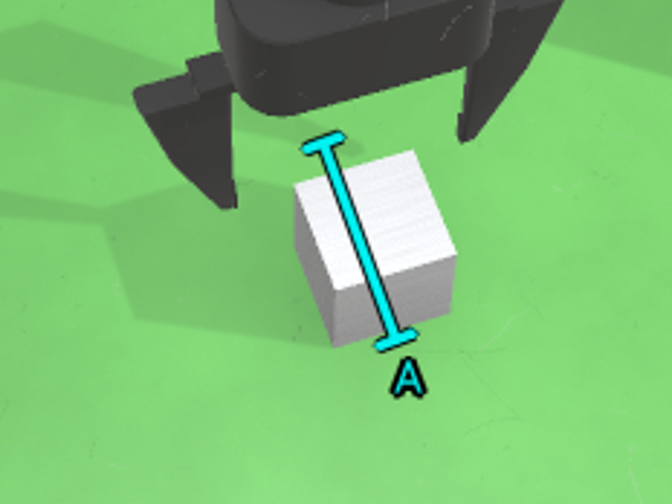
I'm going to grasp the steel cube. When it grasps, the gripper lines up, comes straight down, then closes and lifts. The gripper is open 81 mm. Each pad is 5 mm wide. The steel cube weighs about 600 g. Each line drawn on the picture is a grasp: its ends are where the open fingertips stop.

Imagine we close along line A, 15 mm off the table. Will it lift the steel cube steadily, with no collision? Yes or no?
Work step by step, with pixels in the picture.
Open fingertips: [323, 143] and [395, 339]
Way in: clear.
The fingers overlap it by 27 mm from their tips.
Width at the pads: 42 mm
Once gripped, the pads press on it head-on.
Weight: about 600 g
Center of mass: [373, 249], 2 mm horizontally from the middle of where it's gripped
The pads can hold that.
Answer: Yes
